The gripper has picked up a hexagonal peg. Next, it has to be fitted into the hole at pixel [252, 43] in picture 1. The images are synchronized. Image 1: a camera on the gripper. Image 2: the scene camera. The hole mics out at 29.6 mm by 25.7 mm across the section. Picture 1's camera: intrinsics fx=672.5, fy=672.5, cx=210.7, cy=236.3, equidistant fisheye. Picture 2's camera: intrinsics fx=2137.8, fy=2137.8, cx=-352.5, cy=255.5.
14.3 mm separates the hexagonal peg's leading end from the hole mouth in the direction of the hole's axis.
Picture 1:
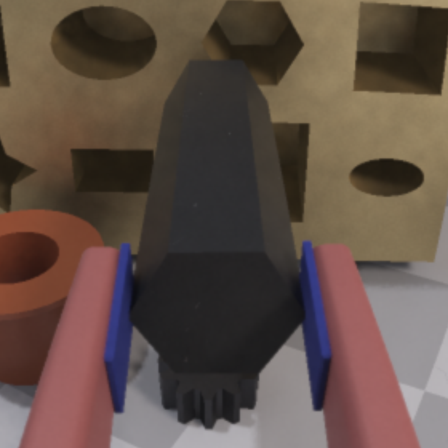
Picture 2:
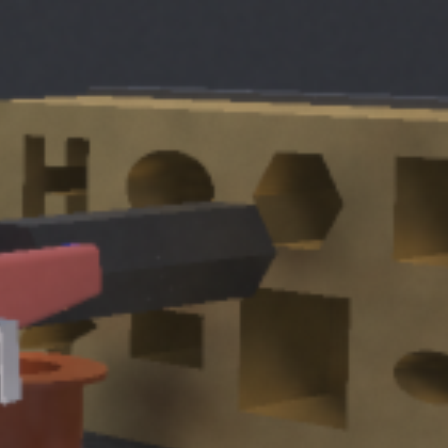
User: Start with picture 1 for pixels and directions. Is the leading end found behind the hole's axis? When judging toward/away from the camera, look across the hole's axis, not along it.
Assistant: yes
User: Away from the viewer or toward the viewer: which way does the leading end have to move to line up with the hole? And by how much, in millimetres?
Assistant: toward, 13.5 mm
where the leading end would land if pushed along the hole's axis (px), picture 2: (265, 244)
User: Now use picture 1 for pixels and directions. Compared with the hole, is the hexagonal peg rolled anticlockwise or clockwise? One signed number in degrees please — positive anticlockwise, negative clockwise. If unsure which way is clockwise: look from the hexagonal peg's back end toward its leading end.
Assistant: 0
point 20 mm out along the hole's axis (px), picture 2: (249, 205)
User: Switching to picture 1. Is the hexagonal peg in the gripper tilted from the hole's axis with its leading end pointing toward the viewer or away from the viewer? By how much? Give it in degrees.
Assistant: away, 1°
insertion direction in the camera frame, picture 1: [0.06, -0.55, 0.83]
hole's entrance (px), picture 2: (296, 200)
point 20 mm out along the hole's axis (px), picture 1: (252, 65)
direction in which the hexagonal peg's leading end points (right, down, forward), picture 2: [0.77, -0.07, 0.63]
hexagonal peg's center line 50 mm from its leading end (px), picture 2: (114, 261)
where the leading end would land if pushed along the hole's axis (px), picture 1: (218, 84)
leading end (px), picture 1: (216, 102)
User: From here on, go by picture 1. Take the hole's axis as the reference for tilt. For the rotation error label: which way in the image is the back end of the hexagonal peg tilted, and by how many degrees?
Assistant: Right, 3°
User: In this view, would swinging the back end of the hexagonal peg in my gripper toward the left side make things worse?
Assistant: No
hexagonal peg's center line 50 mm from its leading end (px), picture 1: (216, 188)
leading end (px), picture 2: (232, 248)
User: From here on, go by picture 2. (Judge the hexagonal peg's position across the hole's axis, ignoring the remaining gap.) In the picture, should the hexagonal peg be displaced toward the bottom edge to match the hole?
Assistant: No
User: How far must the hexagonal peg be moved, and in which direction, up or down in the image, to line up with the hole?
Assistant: 11.0 mm up
